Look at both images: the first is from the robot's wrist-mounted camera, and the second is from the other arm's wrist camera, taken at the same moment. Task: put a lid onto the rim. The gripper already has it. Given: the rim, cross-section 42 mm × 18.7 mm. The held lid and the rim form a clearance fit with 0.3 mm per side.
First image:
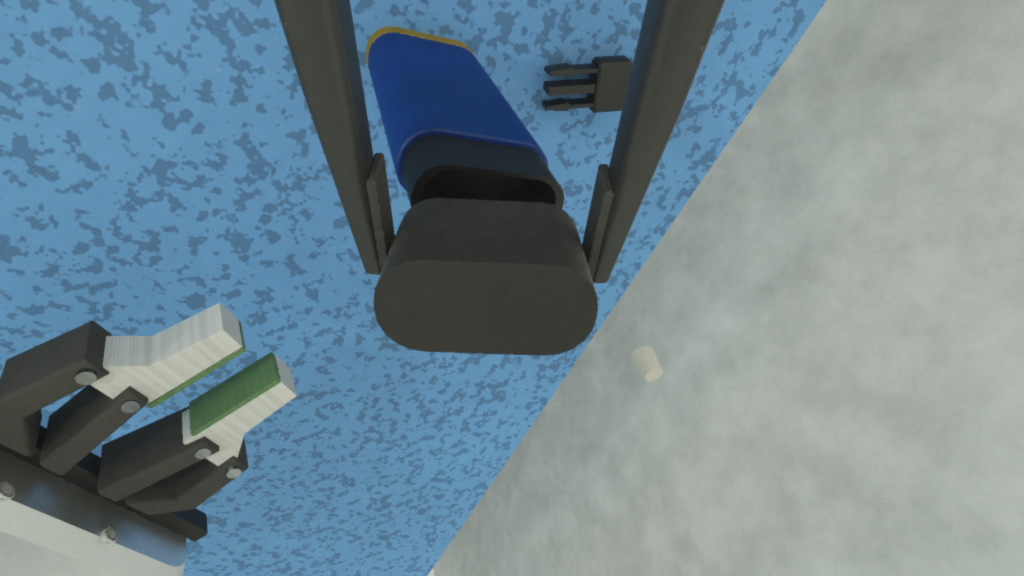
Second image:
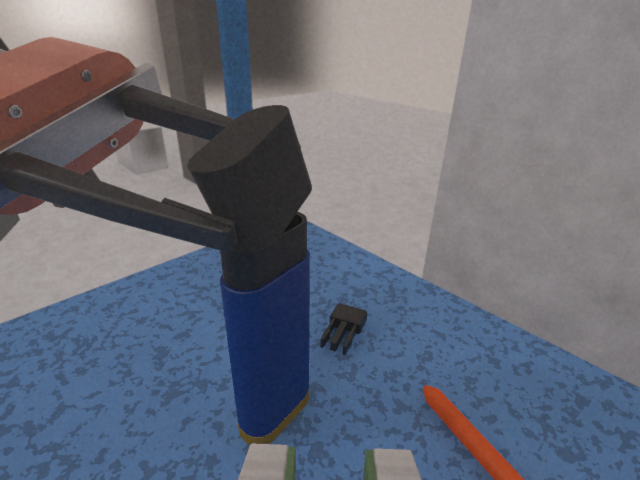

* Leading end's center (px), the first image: (489, 240)
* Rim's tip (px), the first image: (490, 202)
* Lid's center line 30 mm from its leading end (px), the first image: (486, 303)
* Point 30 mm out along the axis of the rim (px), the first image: (524, 272)
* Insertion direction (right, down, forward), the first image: [-0.27, -0.62, 0.73]
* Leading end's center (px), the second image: (272, 212)
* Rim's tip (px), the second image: (265, 228)
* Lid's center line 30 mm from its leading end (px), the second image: (244, 142)
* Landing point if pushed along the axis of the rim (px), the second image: (272, 234)
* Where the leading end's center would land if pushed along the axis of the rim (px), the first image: (480, 220)
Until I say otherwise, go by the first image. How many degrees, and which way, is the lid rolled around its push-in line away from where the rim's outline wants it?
11.8° counterclockwise.
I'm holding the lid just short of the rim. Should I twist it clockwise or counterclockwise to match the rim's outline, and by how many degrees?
Clockwise, 11.8 degrees.
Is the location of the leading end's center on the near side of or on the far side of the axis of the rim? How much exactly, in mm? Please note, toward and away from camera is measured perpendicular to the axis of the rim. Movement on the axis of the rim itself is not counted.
Far side, 4 mm
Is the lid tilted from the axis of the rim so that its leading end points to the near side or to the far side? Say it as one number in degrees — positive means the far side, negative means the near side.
15.0
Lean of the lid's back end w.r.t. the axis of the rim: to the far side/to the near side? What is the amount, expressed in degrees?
Near side, 15.0°
